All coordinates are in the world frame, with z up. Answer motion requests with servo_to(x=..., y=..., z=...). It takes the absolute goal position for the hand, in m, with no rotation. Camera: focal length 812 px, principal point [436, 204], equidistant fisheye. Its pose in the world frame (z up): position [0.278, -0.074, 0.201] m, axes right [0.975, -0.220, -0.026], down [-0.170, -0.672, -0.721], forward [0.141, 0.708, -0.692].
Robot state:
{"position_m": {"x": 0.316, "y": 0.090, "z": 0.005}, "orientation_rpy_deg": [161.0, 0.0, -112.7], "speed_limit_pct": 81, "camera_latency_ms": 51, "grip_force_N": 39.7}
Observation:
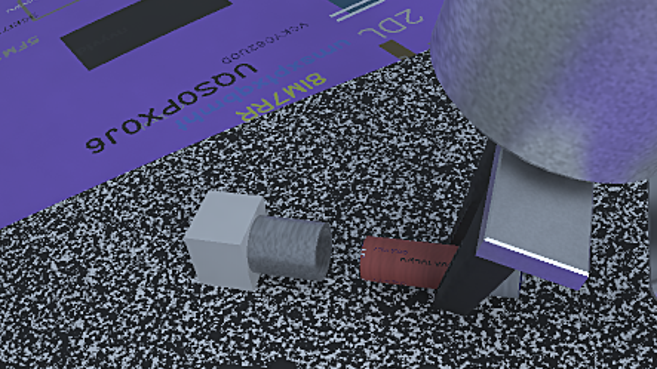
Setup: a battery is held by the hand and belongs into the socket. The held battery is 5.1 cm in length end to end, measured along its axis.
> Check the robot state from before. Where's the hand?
{"x": 0.316, "y": 0.090, "z": 0.005}
